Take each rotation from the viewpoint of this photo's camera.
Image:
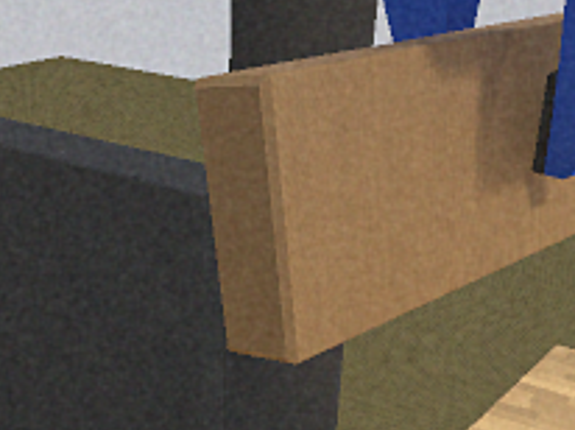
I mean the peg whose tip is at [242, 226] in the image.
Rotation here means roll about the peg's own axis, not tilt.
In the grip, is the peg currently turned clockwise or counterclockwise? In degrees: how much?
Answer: Counterclockwise, 11°
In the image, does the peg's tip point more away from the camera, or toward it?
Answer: Toward
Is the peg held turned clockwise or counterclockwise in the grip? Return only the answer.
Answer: Counterclockwise
